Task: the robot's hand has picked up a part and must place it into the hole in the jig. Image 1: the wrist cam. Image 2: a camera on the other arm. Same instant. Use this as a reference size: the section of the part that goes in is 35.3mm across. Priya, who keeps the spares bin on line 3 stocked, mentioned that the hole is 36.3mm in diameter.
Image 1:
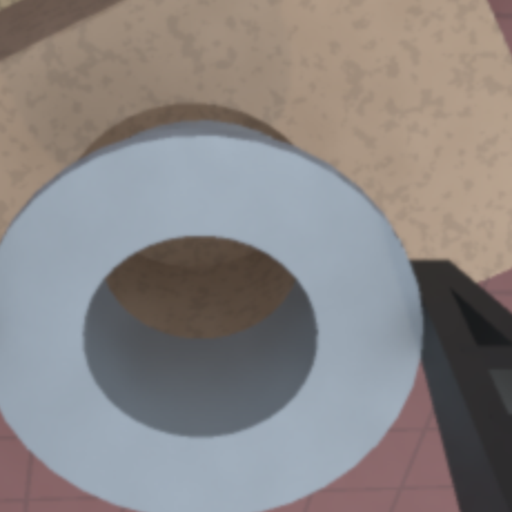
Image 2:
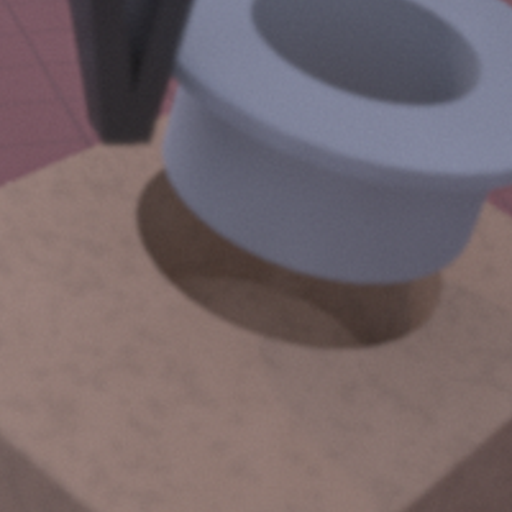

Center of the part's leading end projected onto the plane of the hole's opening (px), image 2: [293, 258]
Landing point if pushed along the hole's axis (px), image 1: [200, 209]
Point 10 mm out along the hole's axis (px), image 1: [191, 267]
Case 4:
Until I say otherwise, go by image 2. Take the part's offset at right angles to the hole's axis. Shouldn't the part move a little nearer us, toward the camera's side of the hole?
No
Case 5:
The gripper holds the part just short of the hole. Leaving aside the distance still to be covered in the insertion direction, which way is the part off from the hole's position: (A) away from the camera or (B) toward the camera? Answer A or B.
B
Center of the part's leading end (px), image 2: [319, 178]
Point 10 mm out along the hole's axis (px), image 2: [315, 171]
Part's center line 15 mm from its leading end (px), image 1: [200, 321]
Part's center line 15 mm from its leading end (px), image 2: [358, 64]
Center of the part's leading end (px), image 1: [200, 251]
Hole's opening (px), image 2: [291, 241]
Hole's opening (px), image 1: [192, 227]
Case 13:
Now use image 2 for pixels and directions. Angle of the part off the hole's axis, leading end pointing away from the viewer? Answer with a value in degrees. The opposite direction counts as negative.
0
